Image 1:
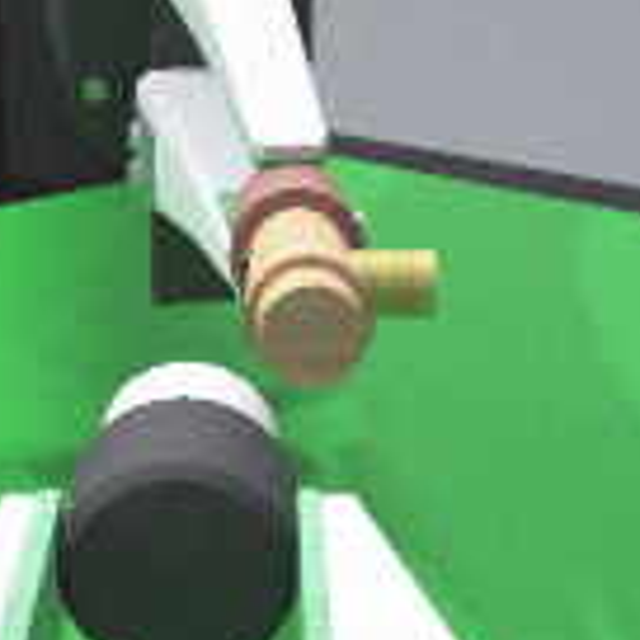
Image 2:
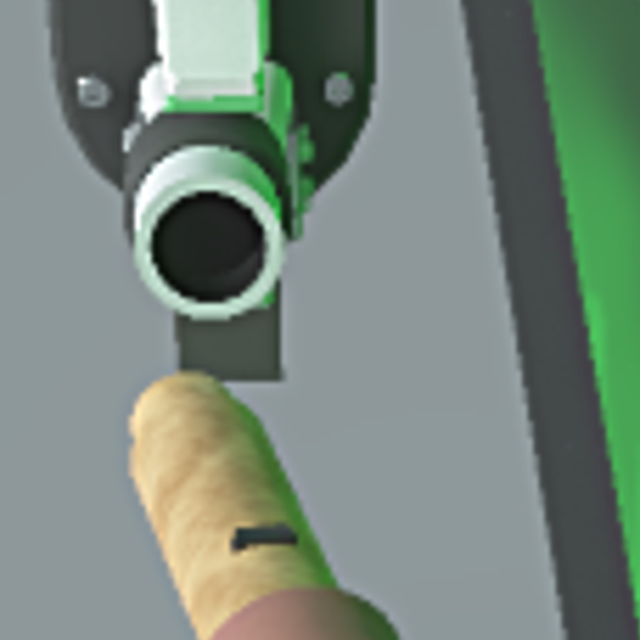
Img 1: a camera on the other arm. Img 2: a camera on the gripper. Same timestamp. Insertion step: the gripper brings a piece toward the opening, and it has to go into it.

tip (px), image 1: (312,336)
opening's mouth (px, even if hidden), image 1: (189,444)
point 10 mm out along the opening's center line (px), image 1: (193,399)
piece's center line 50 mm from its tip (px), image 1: (298,259)
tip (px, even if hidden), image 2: (185,420)
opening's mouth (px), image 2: (209,248)
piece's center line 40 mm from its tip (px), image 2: (268,612)
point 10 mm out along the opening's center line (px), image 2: (209,282)
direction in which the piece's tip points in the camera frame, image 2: [-0.28, -0.52, 0.81]
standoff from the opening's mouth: 18.2 mm
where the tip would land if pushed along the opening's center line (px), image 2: (185,349)
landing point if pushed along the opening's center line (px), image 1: (317,412)
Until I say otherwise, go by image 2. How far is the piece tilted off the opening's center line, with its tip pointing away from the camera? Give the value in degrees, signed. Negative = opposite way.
1
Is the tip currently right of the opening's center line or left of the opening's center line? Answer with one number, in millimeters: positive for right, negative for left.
-2.6
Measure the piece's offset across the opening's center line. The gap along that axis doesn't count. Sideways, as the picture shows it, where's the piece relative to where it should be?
Too far left
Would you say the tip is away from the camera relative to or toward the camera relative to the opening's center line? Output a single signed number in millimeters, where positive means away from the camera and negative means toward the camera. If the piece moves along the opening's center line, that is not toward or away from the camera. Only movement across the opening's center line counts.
11.5
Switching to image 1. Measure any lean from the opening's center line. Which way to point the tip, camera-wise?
Away from the camera.
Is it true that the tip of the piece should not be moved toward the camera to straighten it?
Yes
